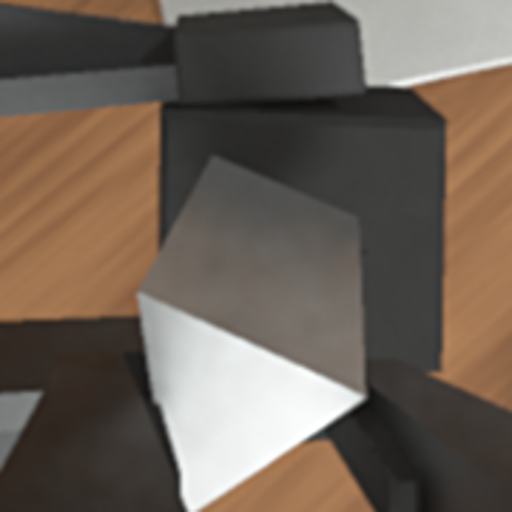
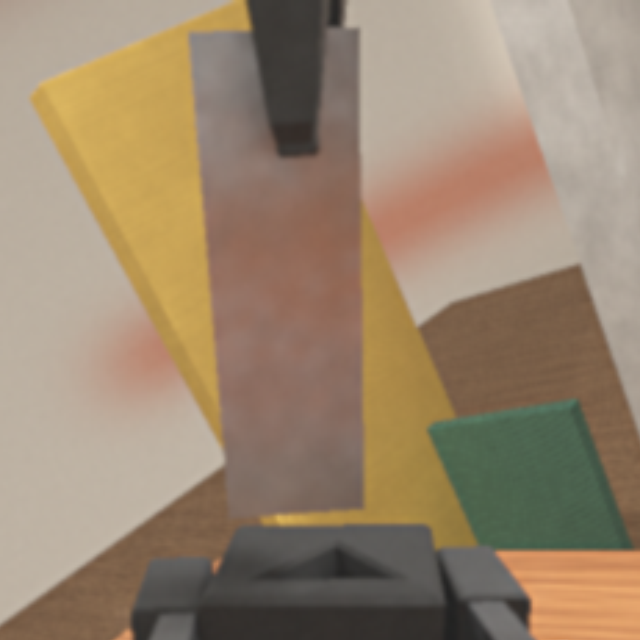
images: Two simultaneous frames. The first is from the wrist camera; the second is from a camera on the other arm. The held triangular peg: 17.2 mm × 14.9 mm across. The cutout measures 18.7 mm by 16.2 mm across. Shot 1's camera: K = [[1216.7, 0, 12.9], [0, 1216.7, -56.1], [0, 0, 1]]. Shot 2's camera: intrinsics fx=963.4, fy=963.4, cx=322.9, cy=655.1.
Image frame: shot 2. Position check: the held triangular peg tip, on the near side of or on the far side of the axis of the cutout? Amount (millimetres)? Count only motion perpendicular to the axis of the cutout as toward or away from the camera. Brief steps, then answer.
Shot 2: tip at [293, 500], cutout at [332, 565]
Shot 1: tip at [268, 226], cutout at [262, 247]
Let g be the gap along the axis, d the offset away from shot 2's camera, and s the offset to the right in shot 2
s ≈ -4.8 mm
In shot 2 it looks 8.5 mm out along the axis: 0.95 g + 0.31 d + 0.01 s = 8.5
In shot 1 it looks 1.0 mm across the axis (right is positive): 0.99 d - 0.1 s = 1.0
Solving: g = 8.8 mm, d = 0.5 mm
Answer: 0.5 mm to the far side
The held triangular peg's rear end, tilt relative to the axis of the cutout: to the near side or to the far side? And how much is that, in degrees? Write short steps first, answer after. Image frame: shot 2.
If it were straight, the held triangular peg would be seen about 76° from end-on
It's seen about 70° from end-on
Its rear end leans 76 - 70 = 6° to the near side, so its tip points to the far side
Answer: 6 degrees to the near side
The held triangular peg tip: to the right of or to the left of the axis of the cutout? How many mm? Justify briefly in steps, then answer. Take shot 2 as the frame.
Tip at [293, 500], cutout at [332, 565]
Gap along the axis ≈ 8.8 mm
Pushed straight in, it lands at [295, 564]
Its miss has a component of 36.1 px left
Scale that way ≈ 7.47 px/mm
Offset = 36.1 / 7.47 = 4.8 mm
Answer: 4.8 mm left
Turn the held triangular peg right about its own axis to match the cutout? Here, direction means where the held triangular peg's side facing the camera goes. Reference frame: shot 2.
No
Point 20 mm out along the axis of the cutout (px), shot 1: [271, 300]
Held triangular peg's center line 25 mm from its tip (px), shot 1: [251, 293]
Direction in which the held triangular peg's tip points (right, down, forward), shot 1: [0.26, -0.03, 0.96]
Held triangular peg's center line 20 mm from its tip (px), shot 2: [286, 342]
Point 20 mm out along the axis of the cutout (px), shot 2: [329, 412]
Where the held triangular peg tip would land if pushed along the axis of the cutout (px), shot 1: [264, 207]
